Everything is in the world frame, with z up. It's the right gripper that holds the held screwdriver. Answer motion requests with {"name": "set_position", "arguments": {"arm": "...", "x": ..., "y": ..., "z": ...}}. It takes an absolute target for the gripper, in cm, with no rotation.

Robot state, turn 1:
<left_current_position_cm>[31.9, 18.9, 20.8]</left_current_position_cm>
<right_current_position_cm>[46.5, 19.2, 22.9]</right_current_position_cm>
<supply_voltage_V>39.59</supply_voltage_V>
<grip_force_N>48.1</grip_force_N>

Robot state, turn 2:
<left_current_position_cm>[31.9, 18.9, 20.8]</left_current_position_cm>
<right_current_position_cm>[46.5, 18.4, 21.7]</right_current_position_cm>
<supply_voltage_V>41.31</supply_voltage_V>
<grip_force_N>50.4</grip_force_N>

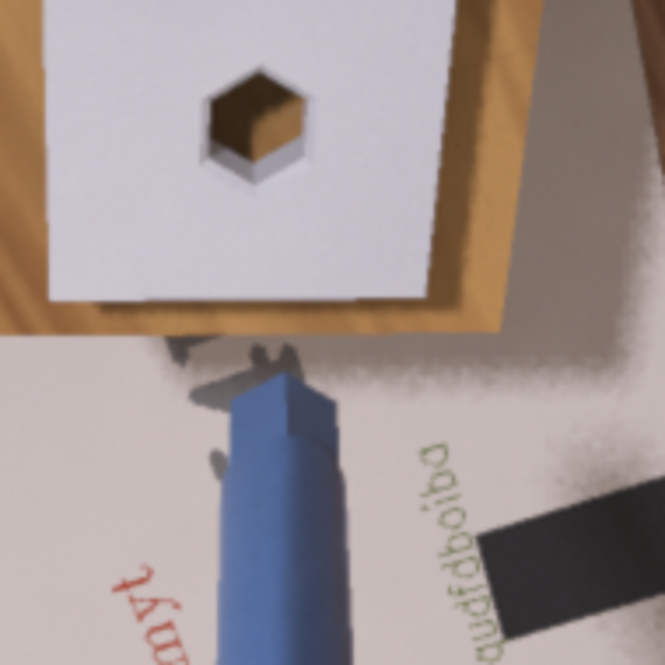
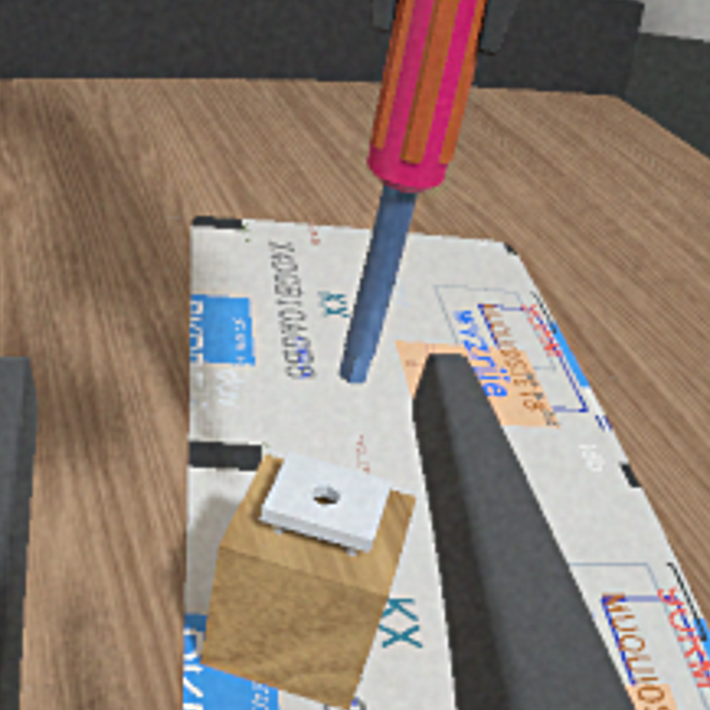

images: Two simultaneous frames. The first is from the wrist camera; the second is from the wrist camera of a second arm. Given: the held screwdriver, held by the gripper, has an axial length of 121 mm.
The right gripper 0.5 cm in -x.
{"name": "set_position", "arguments": {"arm": "right", "x": 46.0, "y": 18.4, "z": 21.7}}
